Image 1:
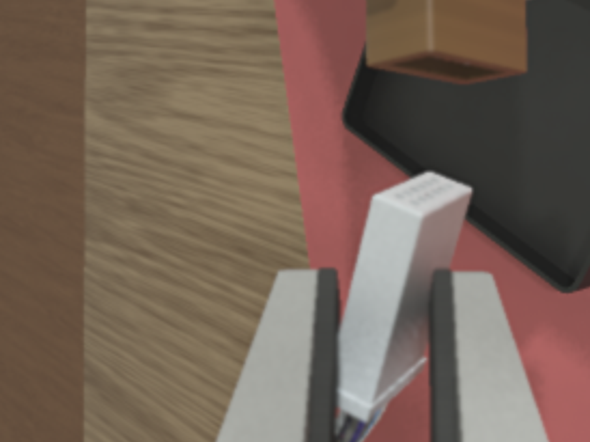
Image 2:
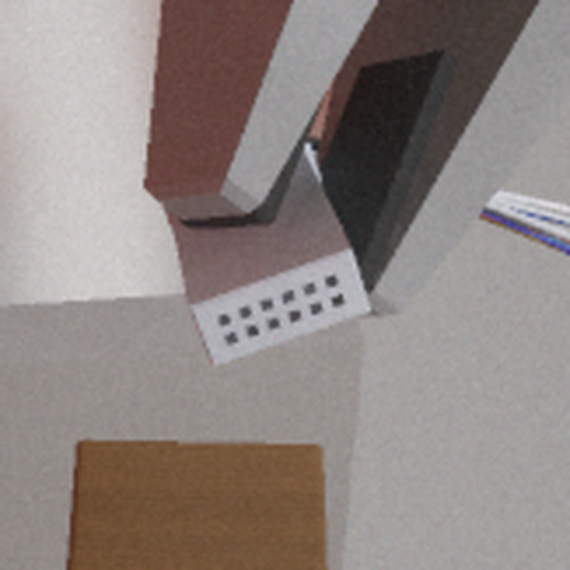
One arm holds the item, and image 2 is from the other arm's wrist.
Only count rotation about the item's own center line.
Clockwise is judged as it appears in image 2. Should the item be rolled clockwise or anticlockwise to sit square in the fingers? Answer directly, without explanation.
Anticlockwise
